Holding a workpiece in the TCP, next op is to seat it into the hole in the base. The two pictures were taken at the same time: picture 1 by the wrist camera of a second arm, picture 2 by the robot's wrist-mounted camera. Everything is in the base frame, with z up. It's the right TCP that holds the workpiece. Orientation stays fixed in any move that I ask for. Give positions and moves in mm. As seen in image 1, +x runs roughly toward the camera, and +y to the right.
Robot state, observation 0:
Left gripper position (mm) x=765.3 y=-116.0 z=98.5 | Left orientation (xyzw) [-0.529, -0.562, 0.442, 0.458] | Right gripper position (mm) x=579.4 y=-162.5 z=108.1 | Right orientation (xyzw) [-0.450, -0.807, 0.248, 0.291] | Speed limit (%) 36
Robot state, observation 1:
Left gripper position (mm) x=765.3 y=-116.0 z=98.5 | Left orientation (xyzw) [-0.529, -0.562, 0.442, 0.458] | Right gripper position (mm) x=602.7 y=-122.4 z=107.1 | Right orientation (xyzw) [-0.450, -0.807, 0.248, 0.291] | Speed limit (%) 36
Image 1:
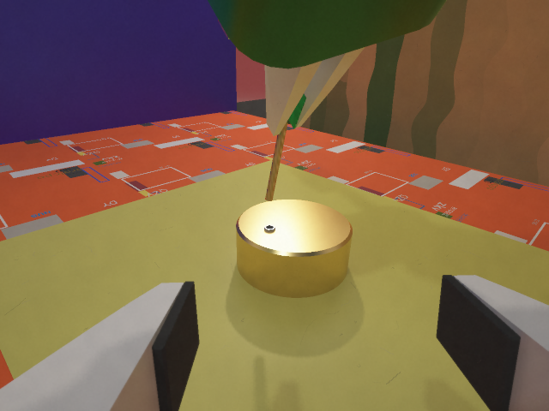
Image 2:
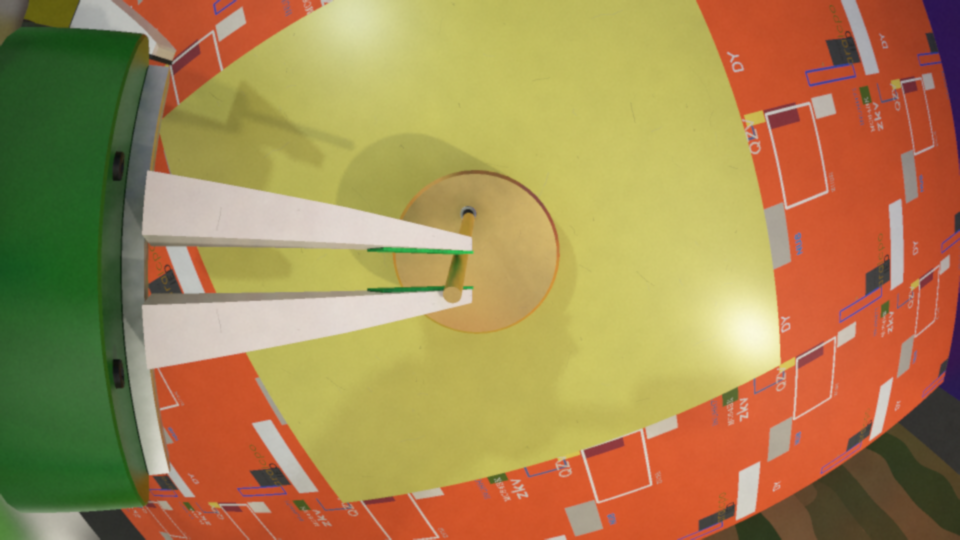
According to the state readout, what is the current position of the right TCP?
x=602.7 y=-122.4 z=107.1
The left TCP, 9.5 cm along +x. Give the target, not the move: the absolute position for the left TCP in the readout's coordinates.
x=860.3 y=-116.0 z=98.5
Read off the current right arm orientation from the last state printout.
[-0.450, -0.807, 0.248, 0.291]
